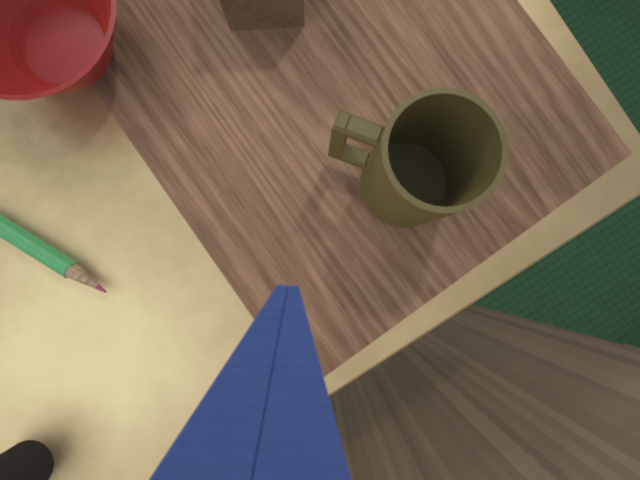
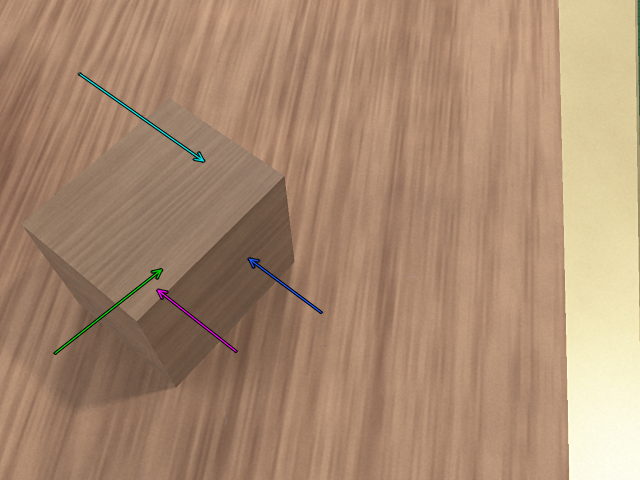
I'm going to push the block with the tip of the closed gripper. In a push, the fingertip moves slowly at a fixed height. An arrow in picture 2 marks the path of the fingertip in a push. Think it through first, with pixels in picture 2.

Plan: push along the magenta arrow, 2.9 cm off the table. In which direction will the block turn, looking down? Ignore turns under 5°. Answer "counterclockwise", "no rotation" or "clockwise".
Center of mass: (172, 245)
Path: (236, 351) to (158, 290)
Looking along the push, its line passes 1.7 cm left of the center of mass.
Pushing on the left turns it clockwise.
Answer: clockwise
